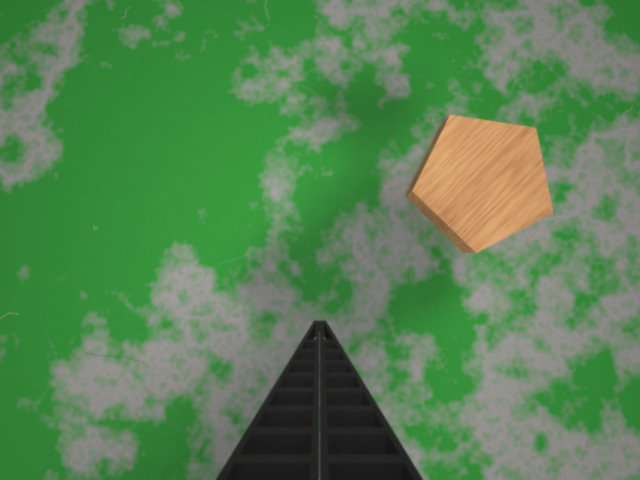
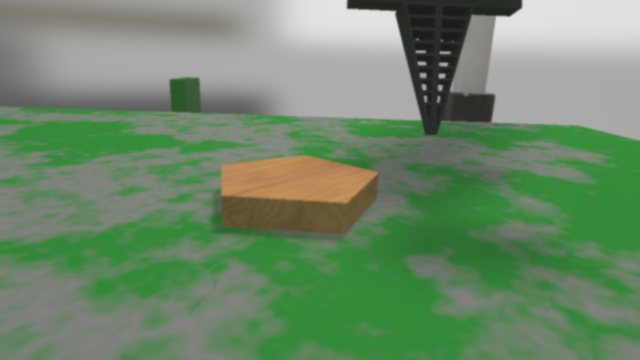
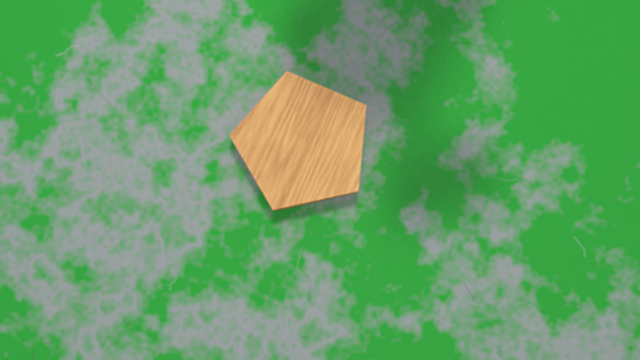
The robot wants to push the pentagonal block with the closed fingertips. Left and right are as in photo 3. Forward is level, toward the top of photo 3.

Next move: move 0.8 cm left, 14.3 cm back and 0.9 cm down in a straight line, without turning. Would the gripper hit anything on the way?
No
